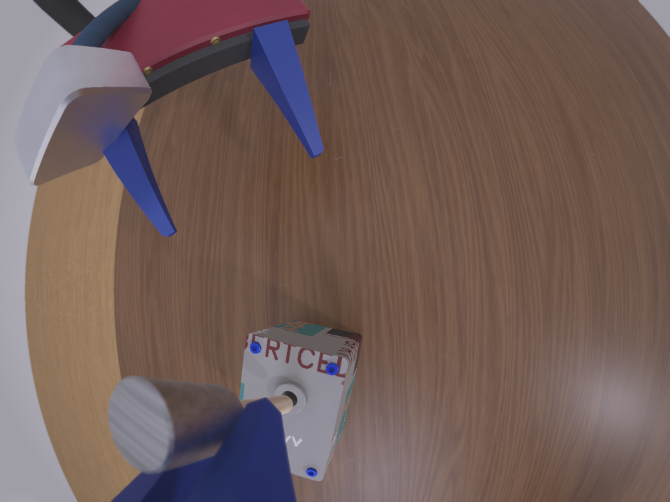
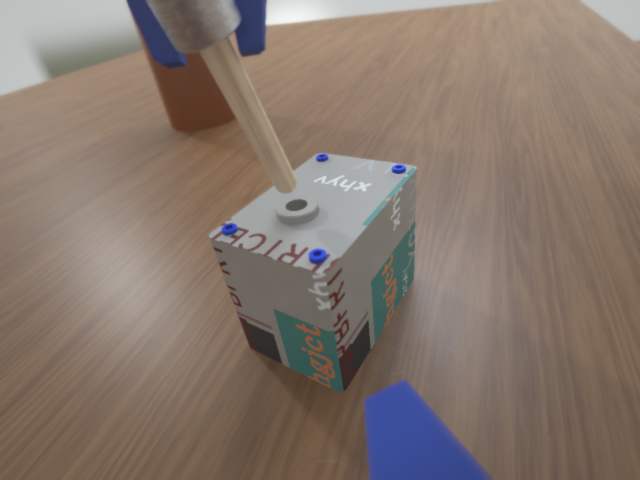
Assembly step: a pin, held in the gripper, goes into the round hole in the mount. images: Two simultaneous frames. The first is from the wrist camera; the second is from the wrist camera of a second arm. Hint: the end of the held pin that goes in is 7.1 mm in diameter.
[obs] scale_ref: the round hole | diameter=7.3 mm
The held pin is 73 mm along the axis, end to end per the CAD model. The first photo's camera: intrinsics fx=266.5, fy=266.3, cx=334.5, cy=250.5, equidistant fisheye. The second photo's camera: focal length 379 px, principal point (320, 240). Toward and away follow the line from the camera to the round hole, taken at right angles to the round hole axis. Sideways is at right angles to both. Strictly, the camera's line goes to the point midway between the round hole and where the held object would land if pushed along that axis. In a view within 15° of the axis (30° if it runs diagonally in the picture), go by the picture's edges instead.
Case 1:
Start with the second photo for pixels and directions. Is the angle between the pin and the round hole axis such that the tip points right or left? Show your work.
Tip at (289, 189)
50 mm back along its center line: (206, 28)
If it were straight, that would be at (252, 1)
The difference has a component of 47.7 px left
At about 4.53 px/mm, that's 47.7 / 4.53 = 10.5 mm
Its rear end leans asin(10.5 / 50) = 12° that way, so its tip points right
So: right
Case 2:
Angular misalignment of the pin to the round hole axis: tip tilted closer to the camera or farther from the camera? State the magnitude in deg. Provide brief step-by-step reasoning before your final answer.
If it were straight, the pin would be seen about 63° from end-on
It's seen about 49° from end-on
Its rear end leans 63 - 49 = 14° closer to the camera, so its tip points farther from the camera
So: 14° farther
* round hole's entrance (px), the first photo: (289, 398)
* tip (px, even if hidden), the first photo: (286, 403)
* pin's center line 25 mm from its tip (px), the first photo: (259, 409)
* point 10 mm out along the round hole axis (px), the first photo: (279, 408)
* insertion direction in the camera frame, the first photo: [0.20, 0.13, 0.97]
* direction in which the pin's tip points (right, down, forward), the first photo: [0.15, 0.45, 0.88]
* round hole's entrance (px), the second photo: (296, 205)
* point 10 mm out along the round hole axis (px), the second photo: (291, 176)
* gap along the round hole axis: 5.7 mm
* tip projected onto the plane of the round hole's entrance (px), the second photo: (292, 205)
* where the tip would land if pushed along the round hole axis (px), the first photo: (291, 398)
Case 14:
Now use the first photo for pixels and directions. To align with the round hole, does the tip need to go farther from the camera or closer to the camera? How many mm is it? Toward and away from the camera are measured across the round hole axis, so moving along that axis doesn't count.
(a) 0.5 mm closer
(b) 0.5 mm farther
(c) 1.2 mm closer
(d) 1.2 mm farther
d
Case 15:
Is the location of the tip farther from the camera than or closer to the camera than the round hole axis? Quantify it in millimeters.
1.2 mm closer
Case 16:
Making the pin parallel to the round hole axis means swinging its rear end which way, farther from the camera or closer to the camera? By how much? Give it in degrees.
17° farther
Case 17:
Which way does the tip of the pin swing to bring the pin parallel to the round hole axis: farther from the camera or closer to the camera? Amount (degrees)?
17° closer
